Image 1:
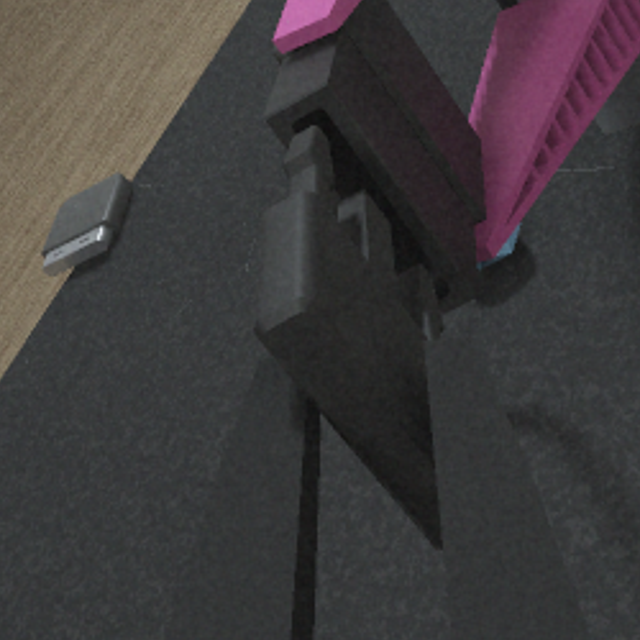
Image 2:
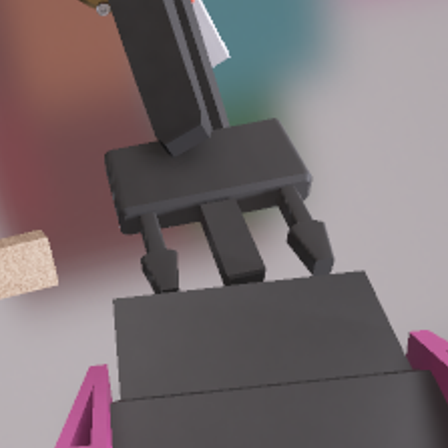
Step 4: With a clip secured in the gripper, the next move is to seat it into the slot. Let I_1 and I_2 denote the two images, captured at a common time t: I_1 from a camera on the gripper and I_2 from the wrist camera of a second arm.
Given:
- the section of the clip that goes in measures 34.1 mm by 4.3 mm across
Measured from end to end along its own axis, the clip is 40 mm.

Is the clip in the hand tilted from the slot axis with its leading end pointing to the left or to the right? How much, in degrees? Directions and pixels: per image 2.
4.6° right

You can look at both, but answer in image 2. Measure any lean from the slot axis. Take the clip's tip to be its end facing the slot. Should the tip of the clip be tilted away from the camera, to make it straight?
No

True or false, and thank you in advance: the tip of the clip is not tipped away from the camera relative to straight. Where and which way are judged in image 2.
False

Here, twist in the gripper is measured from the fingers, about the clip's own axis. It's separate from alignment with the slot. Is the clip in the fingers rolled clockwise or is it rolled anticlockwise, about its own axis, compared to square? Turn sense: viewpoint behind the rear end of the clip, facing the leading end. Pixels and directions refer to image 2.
Anticlockwise
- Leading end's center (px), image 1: (363, 211)
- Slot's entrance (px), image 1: (372, 210)
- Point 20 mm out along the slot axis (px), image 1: (362, 296)
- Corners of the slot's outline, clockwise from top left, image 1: (288, 124), (322, 105), (453, 293), (420, 309)
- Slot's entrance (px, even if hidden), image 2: (235, 306)
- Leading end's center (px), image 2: (246, 282)
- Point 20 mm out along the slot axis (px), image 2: (215, 230)
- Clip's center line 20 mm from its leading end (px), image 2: (216, 207)
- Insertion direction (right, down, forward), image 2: [0.04, 0.74, -0.68]
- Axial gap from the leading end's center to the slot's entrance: 4.7 mm
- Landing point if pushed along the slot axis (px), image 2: (252, 301)
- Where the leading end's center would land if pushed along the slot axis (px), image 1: (365, 193)

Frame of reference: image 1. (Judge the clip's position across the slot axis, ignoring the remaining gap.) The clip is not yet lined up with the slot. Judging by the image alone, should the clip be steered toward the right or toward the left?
Toward the right
